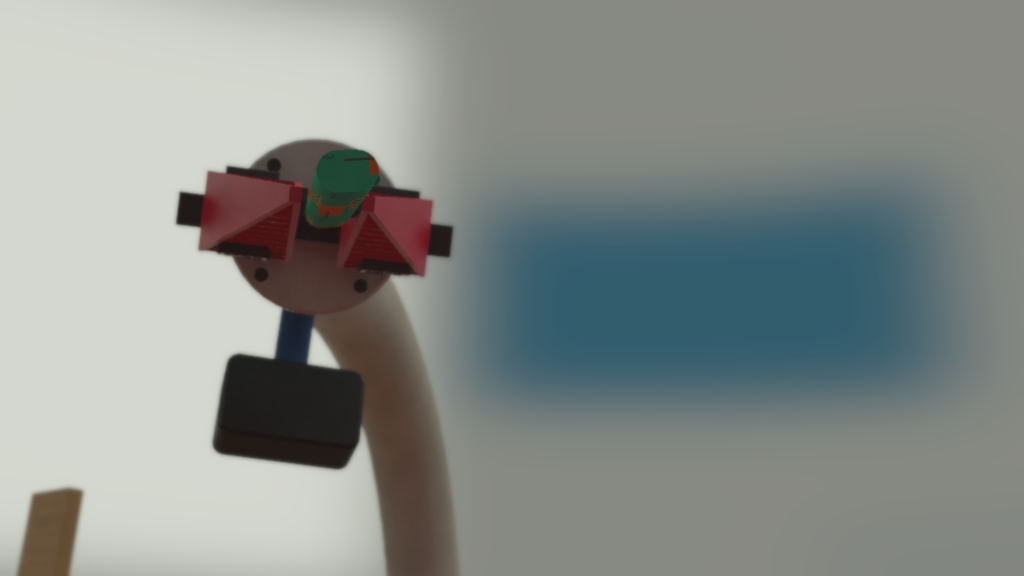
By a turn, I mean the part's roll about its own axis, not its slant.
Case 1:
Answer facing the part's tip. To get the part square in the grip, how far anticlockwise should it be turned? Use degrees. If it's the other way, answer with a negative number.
-10.8
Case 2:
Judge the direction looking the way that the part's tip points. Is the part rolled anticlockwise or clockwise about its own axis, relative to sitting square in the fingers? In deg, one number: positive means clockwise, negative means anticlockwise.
10.8
